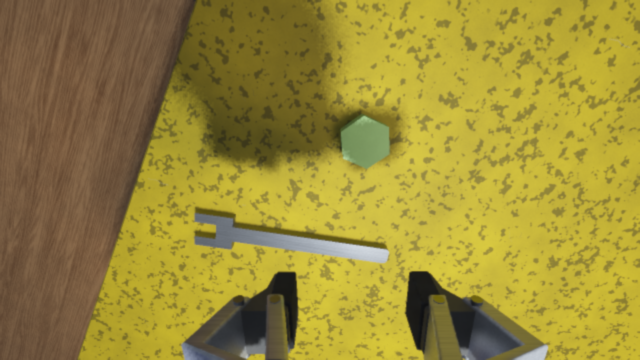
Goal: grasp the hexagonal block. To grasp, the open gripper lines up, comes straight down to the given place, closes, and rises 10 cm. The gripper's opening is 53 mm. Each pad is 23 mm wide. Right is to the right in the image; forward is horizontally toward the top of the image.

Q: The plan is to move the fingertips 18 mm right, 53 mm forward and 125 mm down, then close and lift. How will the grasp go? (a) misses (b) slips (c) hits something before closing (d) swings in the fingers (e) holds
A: e

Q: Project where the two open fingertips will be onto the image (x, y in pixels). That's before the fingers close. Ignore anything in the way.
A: (332, 135) and (397, 133)

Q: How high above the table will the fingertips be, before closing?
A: 3 mm
